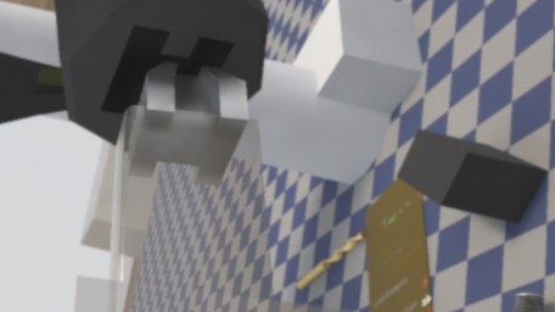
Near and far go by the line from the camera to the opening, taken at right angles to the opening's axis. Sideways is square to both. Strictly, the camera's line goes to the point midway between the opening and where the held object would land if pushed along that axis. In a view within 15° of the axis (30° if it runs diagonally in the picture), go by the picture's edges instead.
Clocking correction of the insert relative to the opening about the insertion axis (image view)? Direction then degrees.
CW 9 deg
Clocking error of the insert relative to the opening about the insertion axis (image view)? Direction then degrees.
CCW 9 deg
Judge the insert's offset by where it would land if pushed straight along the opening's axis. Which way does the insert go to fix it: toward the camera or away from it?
Toward the camera, 2 mm.
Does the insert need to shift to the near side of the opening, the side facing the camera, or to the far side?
near
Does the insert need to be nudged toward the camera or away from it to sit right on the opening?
Toward it
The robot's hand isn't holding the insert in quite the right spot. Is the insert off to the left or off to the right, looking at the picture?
It's off to the right.
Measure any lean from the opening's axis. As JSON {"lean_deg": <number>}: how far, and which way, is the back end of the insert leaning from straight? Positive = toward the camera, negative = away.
{"lean_deg": -3}
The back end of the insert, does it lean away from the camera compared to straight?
Yes
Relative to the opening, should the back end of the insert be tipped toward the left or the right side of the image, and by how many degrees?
Toward the right side, 9 degrees
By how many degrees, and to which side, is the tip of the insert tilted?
9° to the right
